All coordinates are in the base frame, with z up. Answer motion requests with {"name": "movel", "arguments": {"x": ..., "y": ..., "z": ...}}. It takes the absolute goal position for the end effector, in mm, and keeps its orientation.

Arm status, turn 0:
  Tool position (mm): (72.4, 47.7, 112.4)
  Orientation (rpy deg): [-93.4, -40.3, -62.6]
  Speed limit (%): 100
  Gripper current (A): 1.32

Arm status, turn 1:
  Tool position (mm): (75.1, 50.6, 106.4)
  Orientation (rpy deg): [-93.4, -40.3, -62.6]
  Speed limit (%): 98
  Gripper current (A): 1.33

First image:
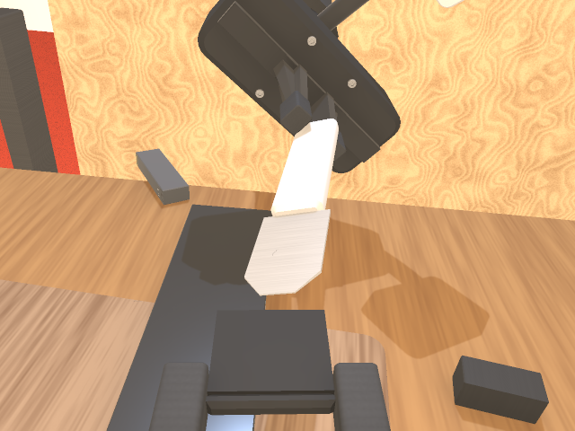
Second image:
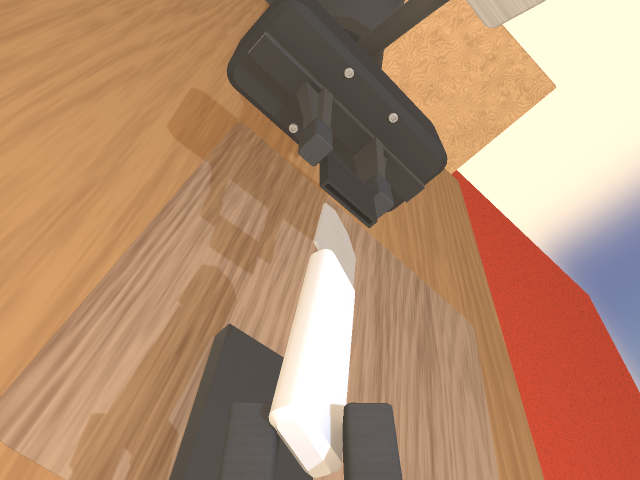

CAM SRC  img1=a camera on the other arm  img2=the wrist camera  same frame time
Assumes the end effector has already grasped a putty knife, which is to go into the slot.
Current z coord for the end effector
106.4 mm
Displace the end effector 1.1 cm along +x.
{"name": "movel", "arguments": {"x": 86.1, "y": 50.6, "z": 106.4}}
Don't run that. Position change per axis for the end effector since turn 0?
(2.7, 2.9, -6.0)
